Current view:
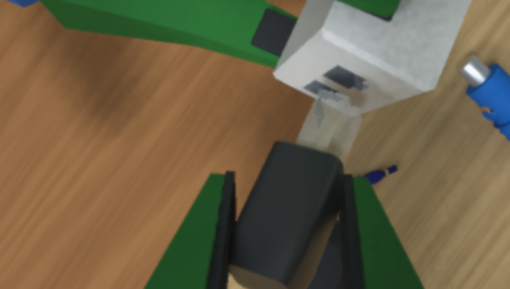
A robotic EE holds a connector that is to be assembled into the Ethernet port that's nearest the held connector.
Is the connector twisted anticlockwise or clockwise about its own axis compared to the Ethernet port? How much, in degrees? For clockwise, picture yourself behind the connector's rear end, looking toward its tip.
anticlockwise, 32°
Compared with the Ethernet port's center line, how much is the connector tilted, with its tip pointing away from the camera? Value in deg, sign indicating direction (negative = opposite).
17
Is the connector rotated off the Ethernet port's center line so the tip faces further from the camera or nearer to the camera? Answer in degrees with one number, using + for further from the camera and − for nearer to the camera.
17
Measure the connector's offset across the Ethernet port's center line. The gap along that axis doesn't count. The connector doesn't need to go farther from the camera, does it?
Yes, it does.
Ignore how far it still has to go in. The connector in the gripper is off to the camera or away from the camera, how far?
To the camera, 6.0 mm.
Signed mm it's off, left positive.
-1.5 mm
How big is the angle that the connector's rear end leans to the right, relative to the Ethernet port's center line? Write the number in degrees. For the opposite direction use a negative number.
0
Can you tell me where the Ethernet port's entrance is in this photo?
(343, 77)
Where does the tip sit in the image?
(337, 107)
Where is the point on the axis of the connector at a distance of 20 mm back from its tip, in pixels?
(303, 186)
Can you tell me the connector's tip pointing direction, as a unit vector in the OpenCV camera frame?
[0.38, -0.82, 0.43]
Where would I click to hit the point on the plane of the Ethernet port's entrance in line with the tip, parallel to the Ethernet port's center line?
(352, 72)
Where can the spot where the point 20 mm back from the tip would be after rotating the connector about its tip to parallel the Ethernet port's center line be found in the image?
(299, 192)
